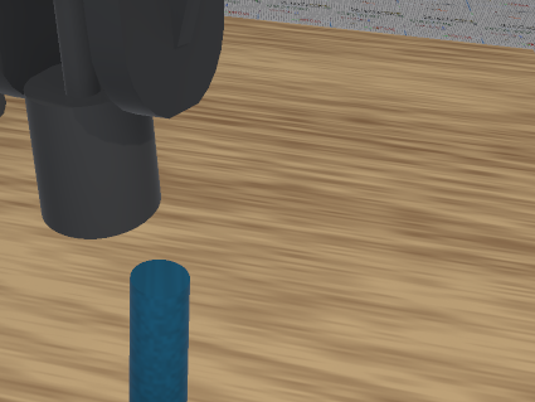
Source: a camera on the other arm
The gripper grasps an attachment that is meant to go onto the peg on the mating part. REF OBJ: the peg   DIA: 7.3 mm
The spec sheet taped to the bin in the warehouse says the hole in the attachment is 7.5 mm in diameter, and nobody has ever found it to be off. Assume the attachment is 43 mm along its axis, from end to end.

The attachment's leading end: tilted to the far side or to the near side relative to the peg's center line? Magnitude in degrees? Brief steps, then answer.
Leading end at (101, 203)
20 mm back along its center line: (83, 59)
If it were straight, that would be at (101, 55)
The difference has a component of 2.5 px to the near side
At about 2.52 px/mm, that's 2.5 / 2.52 = 1.0 mm
Its back end leans asin(1.0 / 20) = 3° that way, so its leading end points to the far side
Answer: 3 degrees to the far side
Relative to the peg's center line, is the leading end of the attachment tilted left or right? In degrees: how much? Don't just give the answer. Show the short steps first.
Leading end at (101, 203)
20 mm back along its center line: (83, 59)
If it were straight, that would be at (101, 55)
The difference has a component of 17.6 px left
At about 8.02 px/mm, that's 17.6 / 8.02 = 2.2 mm
Its back end leans asin(2.2 / 20) = 6° that way, so its leading end points right
Answer: 6 degrees right
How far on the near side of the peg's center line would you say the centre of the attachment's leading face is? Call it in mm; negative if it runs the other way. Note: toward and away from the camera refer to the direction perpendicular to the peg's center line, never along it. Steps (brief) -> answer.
Leading end at (101, 203), peg at (160, 277)
Gap along the axis ≈ 5.2 mm
Pushed straight on, it lands at (101, 240)
Its miss has a component of 36.5 px to the far side
Scale that way ≈ 4.68 px/mm
Offset = 36.5 / 4.68 = 7.8 mm
Answer: -7.8
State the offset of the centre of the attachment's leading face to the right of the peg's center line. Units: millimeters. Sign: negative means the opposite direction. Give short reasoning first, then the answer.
Leading end at (101, 203), peg at (160, 277)
Gap along the axis ≈ 5.2 mm
Pushed straight on, it lands at (101, 240)
Its miss has a component of 58.6 px left
Scale that way ≈ 7.94 px/mm
Offset = 58.6 / 7.94 = 7.4 mm
Answer: -7.4
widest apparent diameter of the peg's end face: 60 px
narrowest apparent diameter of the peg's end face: 37 px
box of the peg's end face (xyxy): [130, 259, 189, 296]
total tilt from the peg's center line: 7 degrees
